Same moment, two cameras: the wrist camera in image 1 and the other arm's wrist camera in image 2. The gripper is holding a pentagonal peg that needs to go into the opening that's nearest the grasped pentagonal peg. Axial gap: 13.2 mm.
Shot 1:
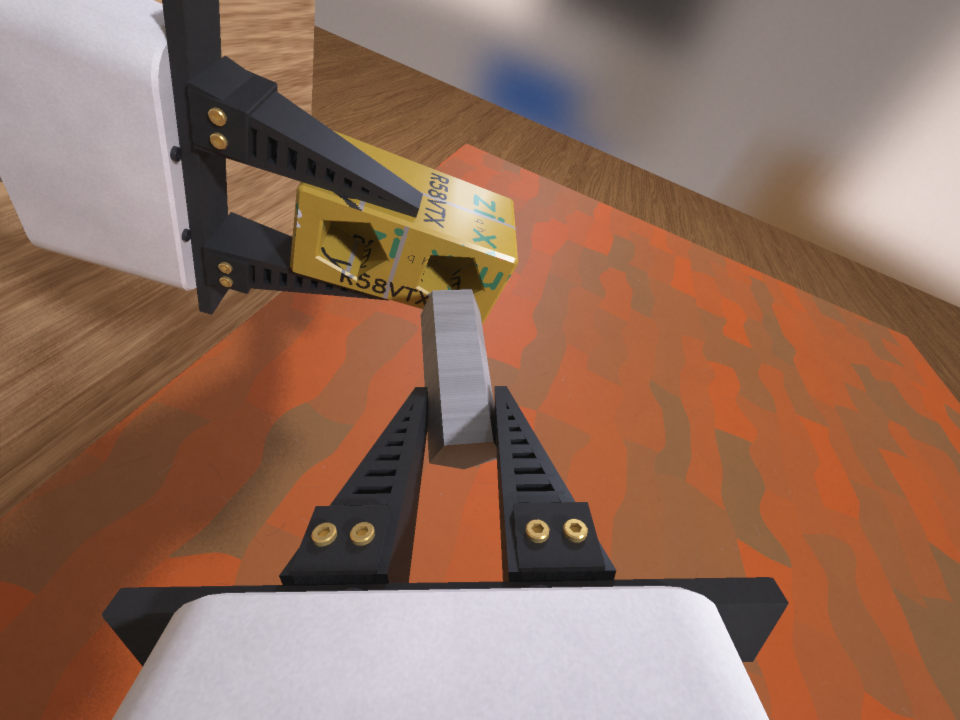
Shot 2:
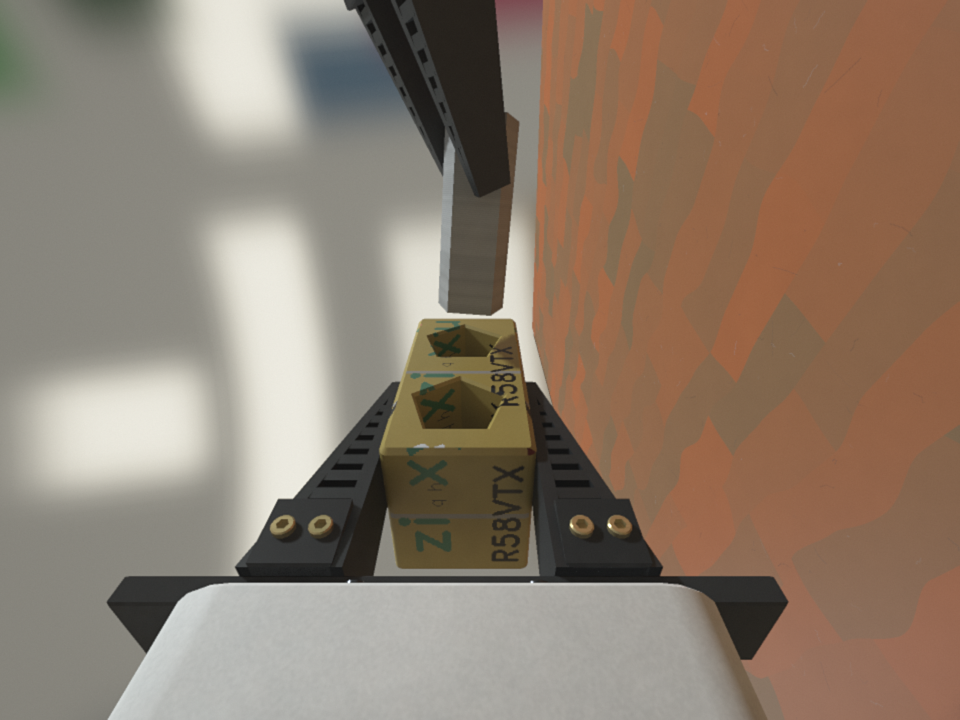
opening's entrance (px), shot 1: (450, 281)
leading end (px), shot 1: (451, 307)
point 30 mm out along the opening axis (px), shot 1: (447, 331)
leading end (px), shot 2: (470, 307)
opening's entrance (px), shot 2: (463, 340)
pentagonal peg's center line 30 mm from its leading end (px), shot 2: (475, 225)
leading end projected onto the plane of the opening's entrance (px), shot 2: (470, 339)
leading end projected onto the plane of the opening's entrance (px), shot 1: (452, 286)

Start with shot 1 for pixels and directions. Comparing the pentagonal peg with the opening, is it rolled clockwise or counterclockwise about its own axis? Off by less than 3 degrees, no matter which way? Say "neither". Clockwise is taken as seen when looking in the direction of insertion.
neither

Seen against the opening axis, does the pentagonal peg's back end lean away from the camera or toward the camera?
away

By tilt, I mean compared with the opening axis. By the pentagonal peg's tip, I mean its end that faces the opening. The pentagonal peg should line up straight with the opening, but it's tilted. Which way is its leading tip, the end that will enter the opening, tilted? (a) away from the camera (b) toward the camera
b

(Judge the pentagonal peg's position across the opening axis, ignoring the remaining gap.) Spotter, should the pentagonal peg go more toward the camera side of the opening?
Yes

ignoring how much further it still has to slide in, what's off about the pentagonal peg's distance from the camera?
it's too far

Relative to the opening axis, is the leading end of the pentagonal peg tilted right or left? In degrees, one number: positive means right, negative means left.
-8

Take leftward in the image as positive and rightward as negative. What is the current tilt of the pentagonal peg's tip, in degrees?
8°

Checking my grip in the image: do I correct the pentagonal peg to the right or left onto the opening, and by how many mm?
Left, 0.9 mm

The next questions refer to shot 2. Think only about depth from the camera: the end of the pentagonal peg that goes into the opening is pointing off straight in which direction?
Toward the camera

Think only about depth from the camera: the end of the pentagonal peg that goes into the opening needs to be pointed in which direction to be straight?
Away from the camera
